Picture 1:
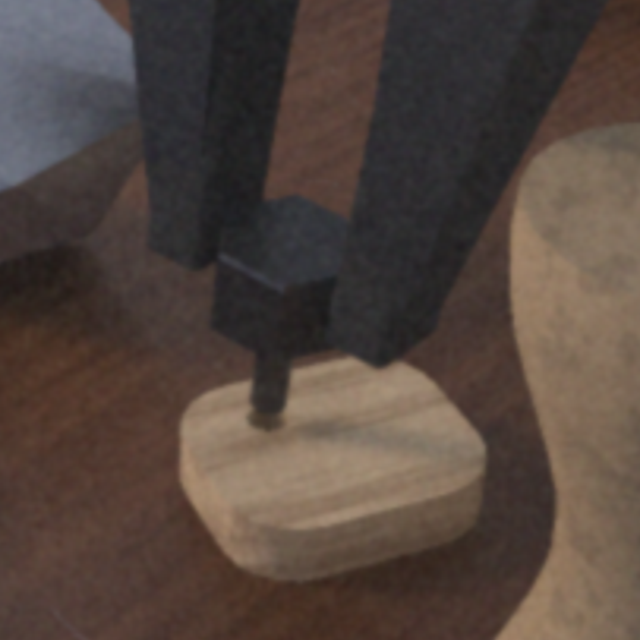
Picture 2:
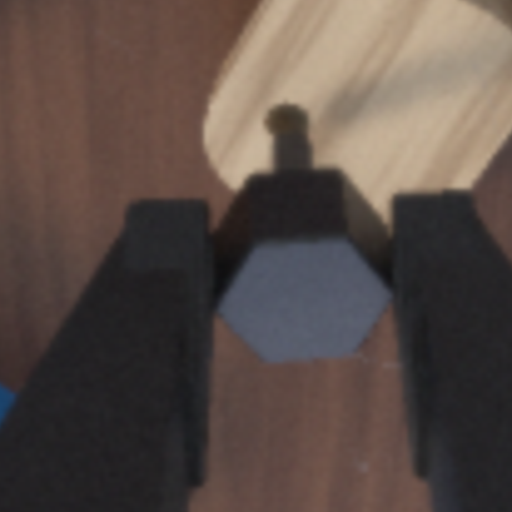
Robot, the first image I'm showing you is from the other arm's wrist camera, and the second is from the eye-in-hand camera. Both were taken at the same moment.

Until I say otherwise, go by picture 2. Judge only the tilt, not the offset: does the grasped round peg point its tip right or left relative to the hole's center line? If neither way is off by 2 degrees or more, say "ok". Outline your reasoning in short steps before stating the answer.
Tip at (291, 144)
20 mm back along its center line: (300, 252)
If it were straight, that would be at (273, 242)
The difference has a component of 28.6 px right
At about 9.34 px/mm, that's 28.6 / 9.34 = 3.1 mm
Its rear end leans asin(3.1 / 20) = 9° that way, so its tip points left
Answer: Left

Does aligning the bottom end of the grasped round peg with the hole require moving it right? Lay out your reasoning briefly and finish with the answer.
Tip at (291, 144), hole at (287, 123)
Gap along the axis ≈ 3.1 mm
Pushed straight in, it lands at (293, 131)
Its miss has a component of 7.2 px right
Scale that way ≈ 8.39 px/mm
Offset = 7.2 / 8.39 = 0.9 mm
Answer: No

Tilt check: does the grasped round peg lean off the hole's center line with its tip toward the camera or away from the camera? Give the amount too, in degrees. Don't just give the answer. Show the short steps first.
Tip at (291, 144)
20 mm back along its center line: (300, 252)
If it were straight, that would be at (273, 242)
The difference has a component of 6.6 px away from the camera
At about 7.6 px/mm, that's 6.6 / 7.6 = 0.9 mm
Its rear end leans asin(0.9 / 20) = 3° that way, so its tip points toward the camera
Answer: 3 degrees toward

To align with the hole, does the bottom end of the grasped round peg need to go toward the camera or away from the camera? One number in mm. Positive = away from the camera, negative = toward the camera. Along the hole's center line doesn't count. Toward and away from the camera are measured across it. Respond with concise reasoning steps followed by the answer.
Picture 2: tip at (291, 144), hole at (287, 123)
Picture 1: tip at (267, 405), hole at (267, 418)
Let g be the gap along the axis, d the offset away from picture 2's camera, and s the offset to the right in picture 2
s ≈ 0.9 mm
In picture 2 it looks 2.4 mm out along the axis: 0.52 g + 0.85 d = 2.4
In picture 1 it looks 1.8 mm out along the axis: 0.81 g - 0.41 d - 0.43 s = 1.8
Solving: g = 3.2 mm, d = 0.9 mm
Answer: -0.9
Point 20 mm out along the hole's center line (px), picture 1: (272, 291)
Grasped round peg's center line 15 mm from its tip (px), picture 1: (279, 319)
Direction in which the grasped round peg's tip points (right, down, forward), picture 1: [-0.18, 0.61, 0.77]
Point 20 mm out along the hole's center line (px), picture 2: (269, 217)
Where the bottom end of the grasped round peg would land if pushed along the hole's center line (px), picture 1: (267, 424)
